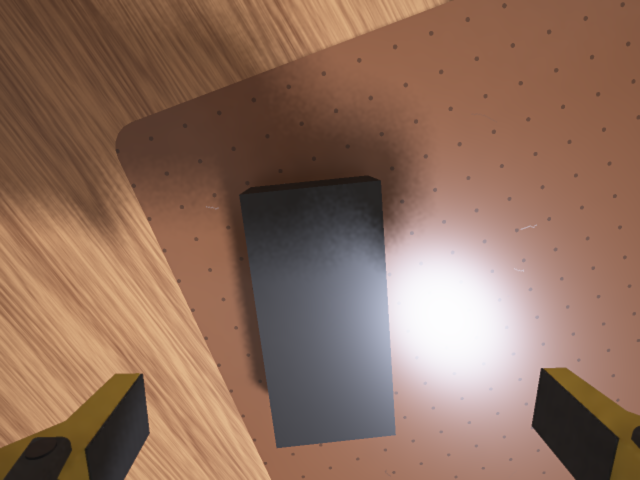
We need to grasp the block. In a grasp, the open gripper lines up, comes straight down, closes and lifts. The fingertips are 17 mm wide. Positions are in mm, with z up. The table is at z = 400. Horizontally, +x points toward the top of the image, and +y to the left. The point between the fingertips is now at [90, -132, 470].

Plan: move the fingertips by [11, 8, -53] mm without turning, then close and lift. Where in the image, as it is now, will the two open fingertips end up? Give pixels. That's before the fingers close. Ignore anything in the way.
[180, 289] and [439, 287]

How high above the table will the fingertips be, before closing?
17 mm

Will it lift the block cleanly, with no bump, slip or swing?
Yes

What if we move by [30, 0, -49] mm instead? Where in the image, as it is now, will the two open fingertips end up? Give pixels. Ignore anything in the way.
[194, 240] and [467, 240]

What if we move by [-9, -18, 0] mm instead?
[222, 431] and [598, 424]

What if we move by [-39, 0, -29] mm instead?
[192, 447] and [473, 441]

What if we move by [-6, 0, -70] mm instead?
[214, 310] and [440, 308]

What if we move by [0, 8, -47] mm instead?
[177, 321] and [443, 319]

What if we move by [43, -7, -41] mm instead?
[205, 209] and [501, 210]
